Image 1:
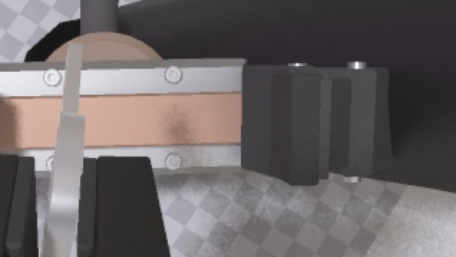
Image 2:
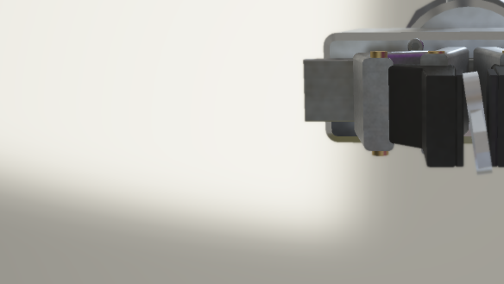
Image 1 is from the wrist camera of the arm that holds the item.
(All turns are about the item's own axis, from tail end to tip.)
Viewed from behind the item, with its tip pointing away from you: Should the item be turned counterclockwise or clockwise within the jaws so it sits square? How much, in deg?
Counterclockwise, 8°

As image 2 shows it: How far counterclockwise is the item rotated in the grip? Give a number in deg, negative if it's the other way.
8

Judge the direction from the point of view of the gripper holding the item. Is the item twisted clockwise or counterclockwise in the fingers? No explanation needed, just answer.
Clockwise
